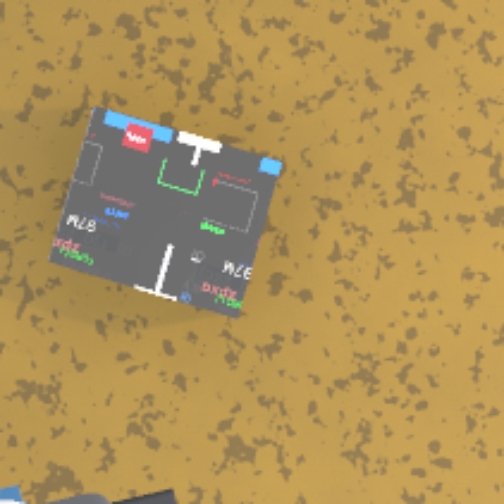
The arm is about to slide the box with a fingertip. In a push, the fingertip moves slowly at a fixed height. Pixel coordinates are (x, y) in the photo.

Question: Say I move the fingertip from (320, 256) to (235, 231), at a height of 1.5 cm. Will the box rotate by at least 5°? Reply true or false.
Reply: false
